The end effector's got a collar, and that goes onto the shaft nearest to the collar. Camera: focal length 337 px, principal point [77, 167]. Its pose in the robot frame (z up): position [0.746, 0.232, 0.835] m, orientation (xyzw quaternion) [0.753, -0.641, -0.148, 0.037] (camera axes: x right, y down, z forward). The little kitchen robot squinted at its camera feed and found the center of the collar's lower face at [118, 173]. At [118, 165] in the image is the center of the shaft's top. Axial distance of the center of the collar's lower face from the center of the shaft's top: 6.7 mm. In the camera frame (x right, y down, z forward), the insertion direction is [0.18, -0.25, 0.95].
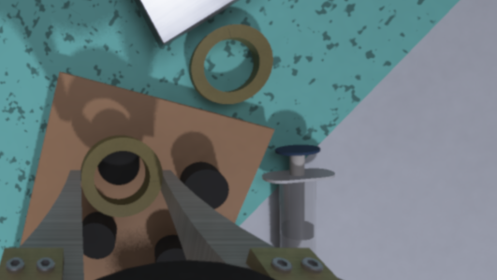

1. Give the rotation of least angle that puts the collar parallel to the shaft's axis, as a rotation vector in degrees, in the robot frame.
[-11, -4, 0]
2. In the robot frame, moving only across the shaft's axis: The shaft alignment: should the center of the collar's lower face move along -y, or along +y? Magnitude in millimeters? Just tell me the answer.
+y, 1.2 mm
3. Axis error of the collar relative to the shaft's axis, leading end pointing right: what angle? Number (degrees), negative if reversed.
-12
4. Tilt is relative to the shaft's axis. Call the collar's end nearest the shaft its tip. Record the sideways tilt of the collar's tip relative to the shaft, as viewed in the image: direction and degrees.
Left, 12°
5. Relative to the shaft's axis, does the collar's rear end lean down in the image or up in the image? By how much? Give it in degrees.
Up, 2°
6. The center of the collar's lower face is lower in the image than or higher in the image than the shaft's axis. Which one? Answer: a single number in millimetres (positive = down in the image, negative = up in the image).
3.0
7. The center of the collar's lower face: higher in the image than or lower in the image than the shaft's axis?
Lower
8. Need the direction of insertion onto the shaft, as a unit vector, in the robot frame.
[0.00, 0.00, -1.00]
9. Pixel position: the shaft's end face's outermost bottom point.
[117, 185]
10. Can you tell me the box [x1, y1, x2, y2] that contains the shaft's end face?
[97, 144, 139, 185]
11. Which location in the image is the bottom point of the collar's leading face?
[117, 210]
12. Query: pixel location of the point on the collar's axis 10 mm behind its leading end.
[121, 177]
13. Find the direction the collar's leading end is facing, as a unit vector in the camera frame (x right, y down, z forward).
[-0.03, -0.21, 0.98]
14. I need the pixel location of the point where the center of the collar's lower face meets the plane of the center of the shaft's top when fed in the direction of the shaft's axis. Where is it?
[119, 170]
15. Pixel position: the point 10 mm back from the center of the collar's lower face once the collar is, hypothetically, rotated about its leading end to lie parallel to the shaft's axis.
[117, 178]
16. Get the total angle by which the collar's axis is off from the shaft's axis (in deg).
12°
